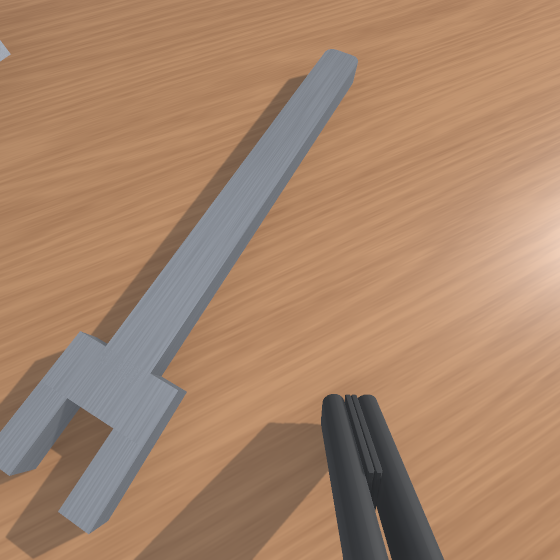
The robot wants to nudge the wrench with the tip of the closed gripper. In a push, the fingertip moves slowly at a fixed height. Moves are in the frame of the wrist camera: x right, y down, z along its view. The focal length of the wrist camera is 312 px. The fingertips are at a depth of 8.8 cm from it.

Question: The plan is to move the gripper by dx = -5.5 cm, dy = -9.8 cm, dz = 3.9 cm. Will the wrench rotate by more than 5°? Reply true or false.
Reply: true
